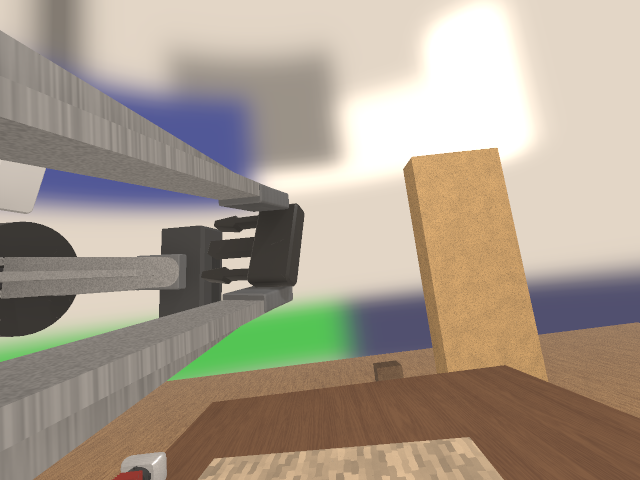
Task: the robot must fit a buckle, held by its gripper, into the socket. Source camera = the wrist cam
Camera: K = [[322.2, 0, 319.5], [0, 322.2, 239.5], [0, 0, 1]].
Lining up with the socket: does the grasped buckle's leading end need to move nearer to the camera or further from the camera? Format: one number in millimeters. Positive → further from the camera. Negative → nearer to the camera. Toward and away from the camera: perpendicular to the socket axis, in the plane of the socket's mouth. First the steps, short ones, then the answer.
Leading end at (212, 250), socket at (215, 273)
Gap along the axis ≈ 17.6 mm
Pushed straight in, it lands at (182, 252)
Its miss has a component of 32.7 px nearer to the camera
Scale that way ≈ 1.22 px/mm
Offset = 32.7 / 1.22 = 26.8 mm
Answer: 26.8
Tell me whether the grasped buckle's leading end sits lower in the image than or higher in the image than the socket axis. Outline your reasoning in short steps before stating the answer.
Leading end at (212, 250), socket at (215, 273)
Gap along the axis ≈ 17.6 mm
Pushed straight in, it lands at (182, 252)
Its miss has a component of 23.0 px toward the top of the picture
Scale that way ≈ 1.88 px/mm
Offset = 23.0 / 1.88 = 12.2 mm
Answer: higher
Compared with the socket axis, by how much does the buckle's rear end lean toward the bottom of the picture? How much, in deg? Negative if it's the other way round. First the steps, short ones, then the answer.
Leading end at (212, 250)
30 mm back along its center line: (267, 245)
If it were straight, that would be at (269, 247)
The difference has a component of 1.3 px toward the top of the picture
At about 2.22 px/mm, that's 1.3 / 2.22 = 0.6 mm
Its rear end leans asin(0.6 / 30) = 1° that way, so its leading end points toward the bottom of the picture
Answer: -1
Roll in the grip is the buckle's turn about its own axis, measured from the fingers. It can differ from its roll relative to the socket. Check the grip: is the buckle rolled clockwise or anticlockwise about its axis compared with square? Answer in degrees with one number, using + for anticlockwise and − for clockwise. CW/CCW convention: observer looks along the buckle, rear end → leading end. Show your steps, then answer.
Across its leading end, its midline runs from (205, 280) to (219, 223)
Square in the fingers, that would run from (214, 281) to (210, 219)
So it's rolled about 25° clockwise
Answer: -25
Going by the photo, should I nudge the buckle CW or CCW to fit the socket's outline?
Nudge it 19° CCW.
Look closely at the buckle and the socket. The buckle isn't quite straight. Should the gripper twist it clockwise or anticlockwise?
anticlockwise
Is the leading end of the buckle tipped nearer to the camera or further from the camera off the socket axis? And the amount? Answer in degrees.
further, 3°
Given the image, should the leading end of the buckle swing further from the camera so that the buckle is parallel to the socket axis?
no
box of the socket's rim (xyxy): [211, 244, 220, 304]
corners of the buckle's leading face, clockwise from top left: (215, 220), (223, 226), (210, 282), (200, 277)
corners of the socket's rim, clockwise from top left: (212, 244), (220, 245), (219, 303), (211, 304)
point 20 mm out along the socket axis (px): (246, 272)
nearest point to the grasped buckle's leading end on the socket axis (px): (243, 272)
